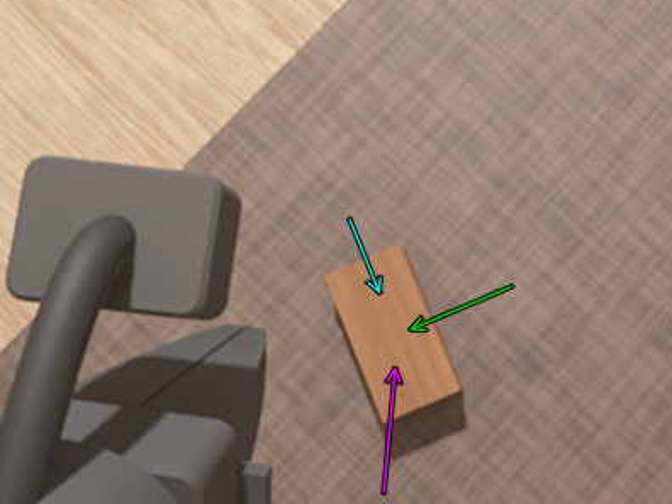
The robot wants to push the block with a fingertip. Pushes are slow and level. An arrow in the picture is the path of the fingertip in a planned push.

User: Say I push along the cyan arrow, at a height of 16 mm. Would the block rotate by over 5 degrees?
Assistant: No

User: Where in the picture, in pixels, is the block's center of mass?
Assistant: [395, 333]

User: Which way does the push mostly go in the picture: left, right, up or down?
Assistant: down
